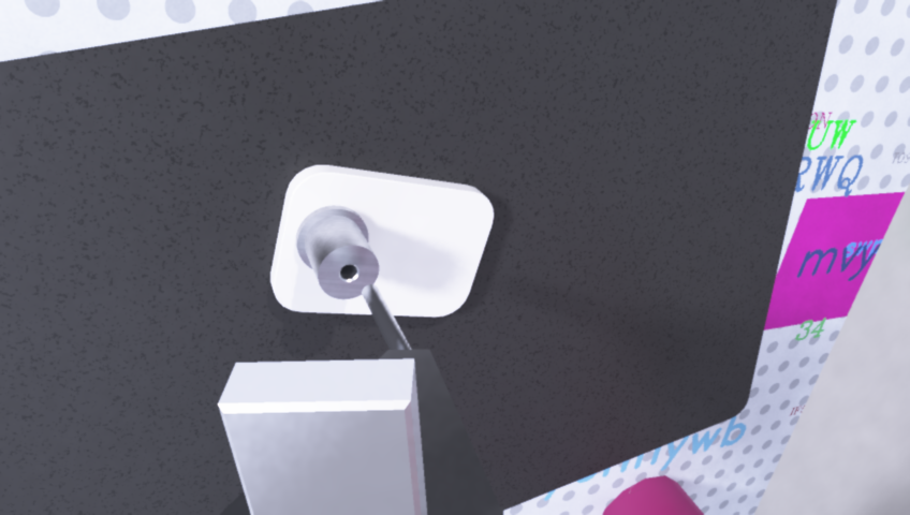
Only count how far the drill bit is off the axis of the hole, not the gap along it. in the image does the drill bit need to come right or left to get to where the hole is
left
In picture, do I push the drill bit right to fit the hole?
No
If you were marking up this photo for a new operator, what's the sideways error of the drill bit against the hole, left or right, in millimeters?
Right, 2.6 mm
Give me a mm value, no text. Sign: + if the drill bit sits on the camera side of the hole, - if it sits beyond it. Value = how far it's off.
-2.2
